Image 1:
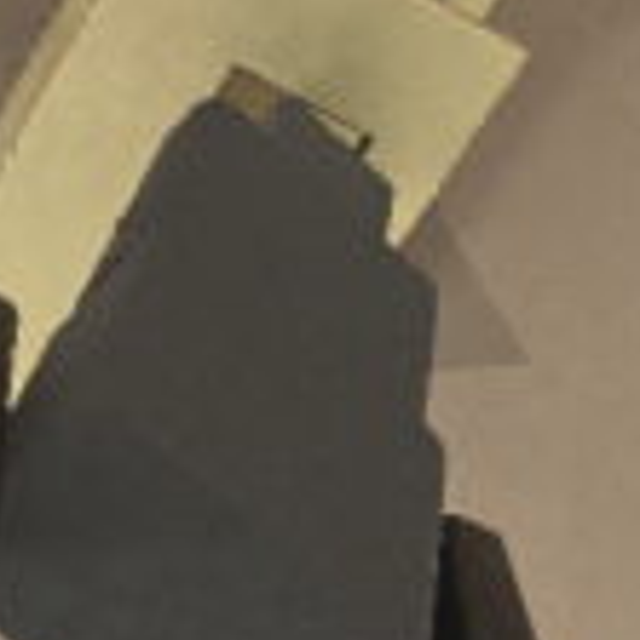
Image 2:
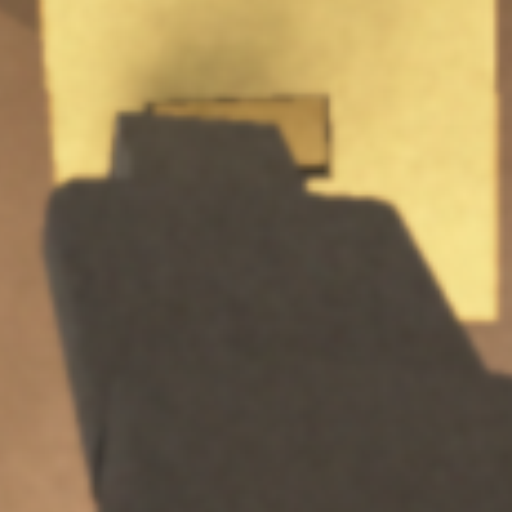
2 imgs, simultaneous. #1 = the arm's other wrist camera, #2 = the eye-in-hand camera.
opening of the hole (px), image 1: (284, 134)
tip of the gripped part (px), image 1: (321, 160)
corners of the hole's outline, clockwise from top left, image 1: (235, 69), (369, 139), (331, 197), (199, 129)
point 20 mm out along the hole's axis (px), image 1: (296, 221)
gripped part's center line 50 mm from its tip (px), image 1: (260, 360)
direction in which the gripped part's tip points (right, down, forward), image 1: [0.14, -0.41, 0.90]
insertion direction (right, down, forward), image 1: [-0.02, -0.50, 0.87]
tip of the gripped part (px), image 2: (191, 148)
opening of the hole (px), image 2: (239, 141)
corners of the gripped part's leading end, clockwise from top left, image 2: (118, 110), (272, 122), (262, 186), (109, 175)
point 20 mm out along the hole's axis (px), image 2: (231, 234)
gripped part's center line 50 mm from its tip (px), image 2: (291, 413)
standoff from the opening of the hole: 1.5 mm
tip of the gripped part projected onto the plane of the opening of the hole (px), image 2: (192, 142)
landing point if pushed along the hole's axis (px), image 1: (320, 154)
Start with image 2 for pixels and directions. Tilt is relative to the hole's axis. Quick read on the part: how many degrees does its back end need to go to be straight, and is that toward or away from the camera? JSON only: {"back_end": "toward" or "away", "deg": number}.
{"back_end": "away", "deg": 2}
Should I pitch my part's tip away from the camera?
No.
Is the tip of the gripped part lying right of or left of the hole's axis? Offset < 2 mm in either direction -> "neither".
left
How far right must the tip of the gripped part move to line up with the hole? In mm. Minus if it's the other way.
+4.1
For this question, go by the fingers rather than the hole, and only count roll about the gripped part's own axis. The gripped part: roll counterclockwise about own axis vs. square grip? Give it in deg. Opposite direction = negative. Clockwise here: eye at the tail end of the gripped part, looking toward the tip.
-12
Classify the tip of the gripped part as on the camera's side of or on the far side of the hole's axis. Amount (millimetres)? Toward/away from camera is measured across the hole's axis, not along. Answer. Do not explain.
far side, 0.6 mm
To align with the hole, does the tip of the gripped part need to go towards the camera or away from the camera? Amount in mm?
towards, 0.6 mm
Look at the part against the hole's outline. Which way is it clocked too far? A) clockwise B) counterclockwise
A
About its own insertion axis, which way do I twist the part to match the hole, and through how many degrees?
Counterclockwise, through 12 degrees.
